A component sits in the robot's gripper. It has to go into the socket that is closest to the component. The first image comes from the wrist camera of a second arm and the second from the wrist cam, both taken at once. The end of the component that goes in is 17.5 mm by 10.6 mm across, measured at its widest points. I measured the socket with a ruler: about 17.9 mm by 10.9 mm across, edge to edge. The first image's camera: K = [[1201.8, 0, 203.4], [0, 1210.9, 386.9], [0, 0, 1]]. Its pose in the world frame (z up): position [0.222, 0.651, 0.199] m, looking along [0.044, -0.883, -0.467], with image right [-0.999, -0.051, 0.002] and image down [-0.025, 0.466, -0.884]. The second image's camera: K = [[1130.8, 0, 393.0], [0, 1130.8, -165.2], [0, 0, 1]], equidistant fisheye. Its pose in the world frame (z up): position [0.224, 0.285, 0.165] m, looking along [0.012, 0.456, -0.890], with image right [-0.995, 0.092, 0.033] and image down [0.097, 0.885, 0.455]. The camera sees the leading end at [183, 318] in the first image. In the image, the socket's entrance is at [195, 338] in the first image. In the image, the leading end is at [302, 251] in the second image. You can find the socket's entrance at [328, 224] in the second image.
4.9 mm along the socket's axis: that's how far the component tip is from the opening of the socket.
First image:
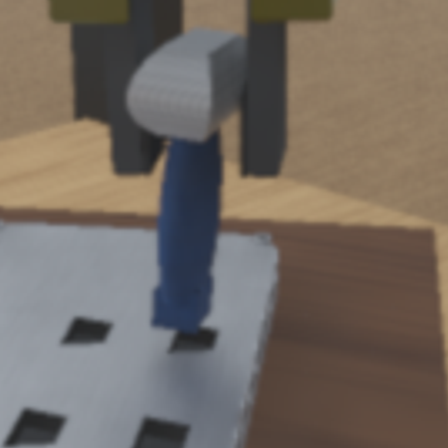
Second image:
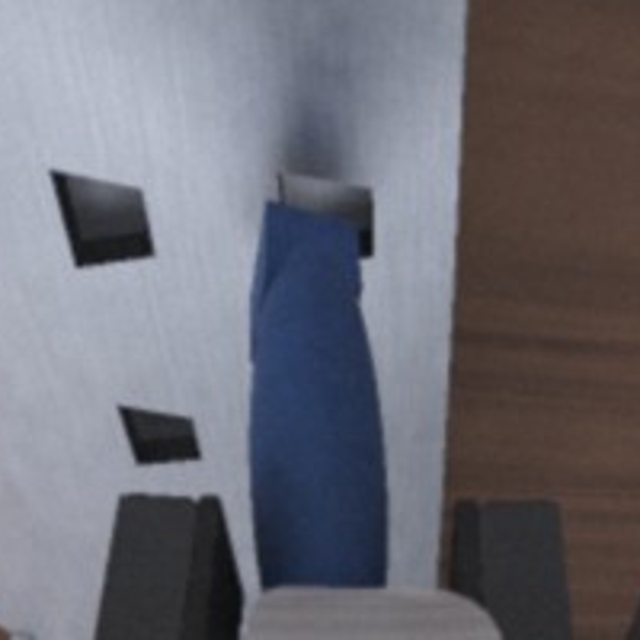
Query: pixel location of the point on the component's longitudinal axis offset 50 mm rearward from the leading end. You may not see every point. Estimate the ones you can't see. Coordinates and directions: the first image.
[196, 117]
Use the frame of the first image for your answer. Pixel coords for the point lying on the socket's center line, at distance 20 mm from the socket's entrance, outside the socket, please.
[194, 262]
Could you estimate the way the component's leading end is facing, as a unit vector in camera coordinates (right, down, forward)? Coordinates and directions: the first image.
[-0.07, 0.88, 0.48]
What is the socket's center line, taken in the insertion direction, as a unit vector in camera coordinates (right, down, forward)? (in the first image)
[0.00, 0.88, 0.47]
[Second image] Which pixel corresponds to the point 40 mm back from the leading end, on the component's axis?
[322, 559]
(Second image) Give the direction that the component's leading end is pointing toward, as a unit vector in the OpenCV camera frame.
[-0.10, -0.46, 0.88]
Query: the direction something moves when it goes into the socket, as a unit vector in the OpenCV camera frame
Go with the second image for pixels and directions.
[-0.03, -0.46, 0.89]
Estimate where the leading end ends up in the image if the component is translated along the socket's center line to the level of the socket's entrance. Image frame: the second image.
[303, 221]
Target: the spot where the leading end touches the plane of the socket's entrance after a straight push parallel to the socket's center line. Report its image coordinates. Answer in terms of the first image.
[183, 336]
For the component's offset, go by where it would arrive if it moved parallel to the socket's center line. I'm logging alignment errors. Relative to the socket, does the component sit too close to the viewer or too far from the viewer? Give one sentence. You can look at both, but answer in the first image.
It sits too far from the viewer.
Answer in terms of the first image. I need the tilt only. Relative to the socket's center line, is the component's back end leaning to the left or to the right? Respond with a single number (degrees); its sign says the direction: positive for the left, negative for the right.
-4
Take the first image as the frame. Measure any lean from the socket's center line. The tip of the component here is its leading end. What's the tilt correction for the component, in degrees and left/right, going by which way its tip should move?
4° right
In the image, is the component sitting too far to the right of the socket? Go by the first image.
No
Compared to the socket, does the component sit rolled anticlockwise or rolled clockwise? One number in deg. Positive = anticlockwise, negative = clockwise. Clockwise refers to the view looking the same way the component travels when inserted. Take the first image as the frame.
-11
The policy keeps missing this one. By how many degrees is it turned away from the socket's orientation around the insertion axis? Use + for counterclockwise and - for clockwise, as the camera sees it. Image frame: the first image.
-11°
